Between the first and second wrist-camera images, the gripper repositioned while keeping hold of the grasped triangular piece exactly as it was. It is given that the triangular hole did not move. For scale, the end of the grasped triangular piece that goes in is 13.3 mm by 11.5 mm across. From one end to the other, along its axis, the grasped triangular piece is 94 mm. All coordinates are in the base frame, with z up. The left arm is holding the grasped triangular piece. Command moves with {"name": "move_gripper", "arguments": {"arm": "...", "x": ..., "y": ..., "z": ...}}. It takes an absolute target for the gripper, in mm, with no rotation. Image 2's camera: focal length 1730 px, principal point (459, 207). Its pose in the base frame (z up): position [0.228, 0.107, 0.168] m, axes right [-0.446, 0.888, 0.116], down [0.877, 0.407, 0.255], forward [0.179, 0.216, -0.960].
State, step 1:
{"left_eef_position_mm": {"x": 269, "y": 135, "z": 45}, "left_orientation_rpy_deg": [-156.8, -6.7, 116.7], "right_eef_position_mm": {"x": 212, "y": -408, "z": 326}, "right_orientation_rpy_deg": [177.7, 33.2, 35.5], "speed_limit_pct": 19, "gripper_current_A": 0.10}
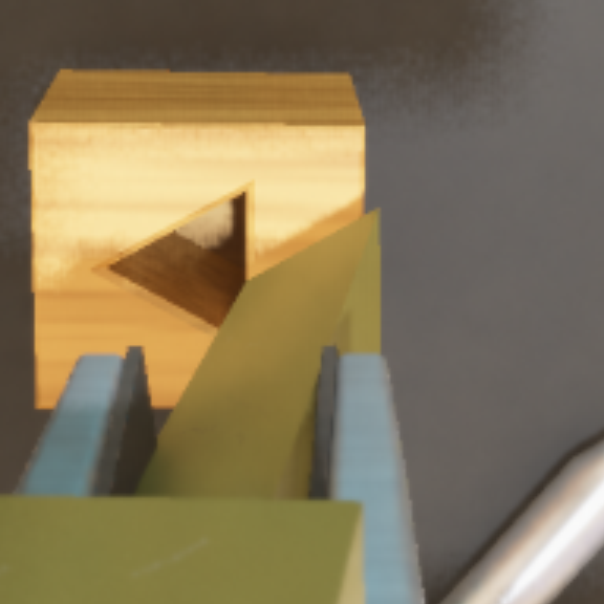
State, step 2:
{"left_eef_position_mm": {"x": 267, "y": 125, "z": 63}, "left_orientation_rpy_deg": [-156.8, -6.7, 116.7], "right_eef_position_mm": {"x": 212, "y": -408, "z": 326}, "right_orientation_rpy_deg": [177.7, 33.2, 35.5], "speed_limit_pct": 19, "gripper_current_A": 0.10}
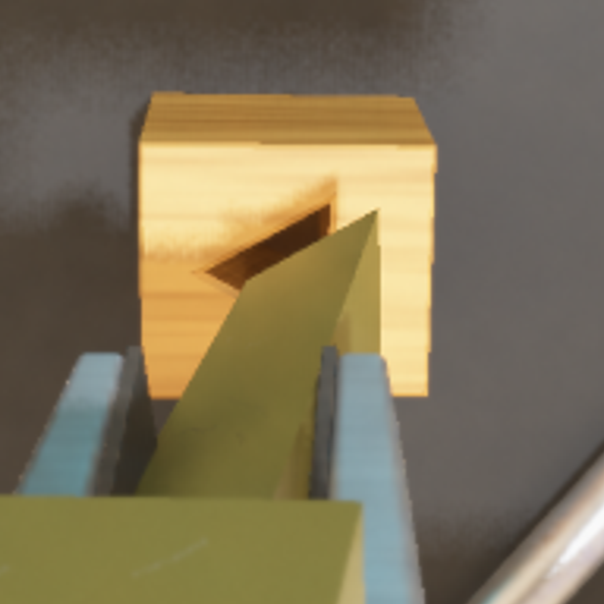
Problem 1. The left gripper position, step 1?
{"x": 269, "y": 135, "z": 45}
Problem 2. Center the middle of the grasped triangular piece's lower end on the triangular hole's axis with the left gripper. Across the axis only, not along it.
{"name": "move_gripper", "arguments": {"arm": "left", "x": 276, "y": 125, "z": 63}}
